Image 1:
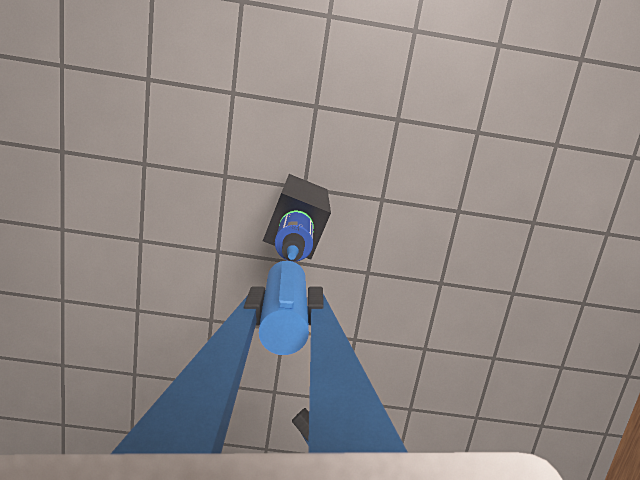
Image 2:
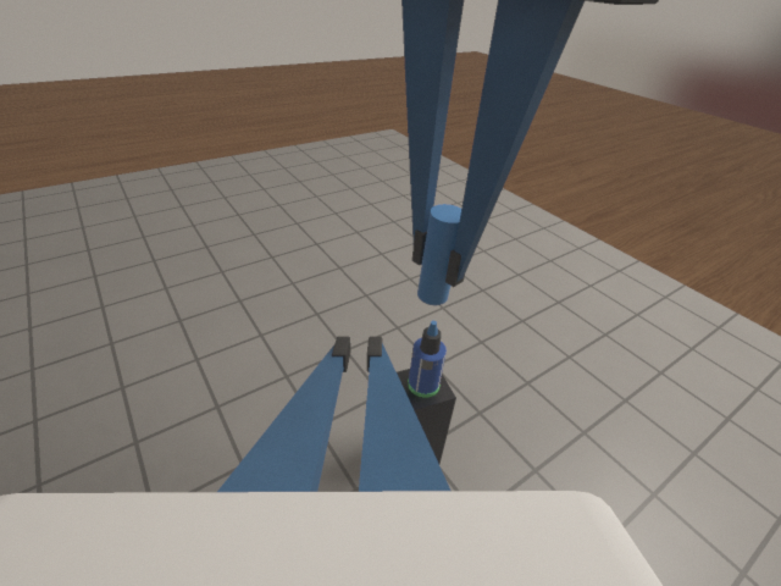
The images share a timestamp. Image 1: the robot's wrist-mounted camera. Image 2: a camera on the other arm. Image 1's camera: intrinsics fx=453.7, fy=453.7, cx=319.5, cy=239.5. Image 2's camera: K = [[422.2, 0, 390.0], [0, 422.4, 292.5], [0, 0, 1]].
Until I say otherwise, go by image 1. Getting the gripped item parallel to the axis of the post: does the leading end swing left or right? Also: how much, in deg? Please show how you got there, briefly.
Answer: Leading end at [286, 278]
30 mm back along its center line: [284, 311]
If it were straight, that would be at [281, 311]
The difference has a component of 3.8 px right
At about 3.04 px/mm, that's 3.8 / 3.04 = 1.2 mm
Its back end leans asin(1.2 / 30) = 2° that way, so its leading end points left
So: 2° right

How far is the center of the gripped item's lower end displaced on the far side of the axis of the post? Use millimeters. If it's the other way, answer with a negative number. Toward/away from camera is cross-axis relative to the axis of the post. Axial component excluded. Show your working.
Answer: Image 1: leading end at [286, 278], post at [291, 256]
Image 2: leading end at [432, 295], post at [433, 322]
Let g be the gap along the axis, d the offset away from image 1's camera, and s the offset to the right in image 1
s ≈ -0.7 mm
In image 1 it looks 8.9 mm out along the axis: 0.32 g + 0.95 d + 0.01 s = 8.9
In image 2 it looks 12.6 mm out along the axis: 0.74 g - 0.47 d - 0.48 s = 12.6
Solving: g = 18.6 mm, d = 3.1 mm
So: 3.1

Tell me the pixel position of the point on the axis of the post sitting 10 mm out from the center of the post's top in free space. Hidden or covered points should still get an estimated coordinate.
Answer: [290, 263]

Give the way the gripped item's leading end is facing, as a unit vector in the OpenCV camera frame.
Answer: [-0.05, -0.28, 0.96]

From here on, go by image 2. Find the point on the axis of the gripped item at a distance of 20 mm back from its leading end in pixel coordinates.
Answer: [439, 262]

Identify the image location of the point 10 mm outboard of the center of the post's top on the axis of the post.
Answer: [436, 307]

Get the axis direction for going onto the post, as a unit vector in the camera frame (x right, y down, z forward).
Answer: [-0.06, 0.78, 0.63]

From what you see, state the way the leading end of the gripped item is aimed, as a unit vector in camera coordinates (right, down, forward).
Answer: [-0.08, 0.75, 0.65]

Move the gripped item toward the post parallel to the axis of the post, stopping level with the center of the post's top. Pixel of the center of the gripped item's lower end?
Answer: [428, 323]

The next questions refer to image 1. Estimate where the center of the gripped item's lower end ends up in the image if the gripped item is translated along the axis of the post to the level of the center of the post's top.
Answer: [289, 262]

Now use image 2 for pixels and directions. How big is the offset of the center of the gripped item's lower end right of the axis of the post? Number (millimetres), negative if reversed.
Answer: -2.8

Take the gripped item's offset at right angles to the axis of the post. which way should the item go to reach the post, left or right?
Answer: right
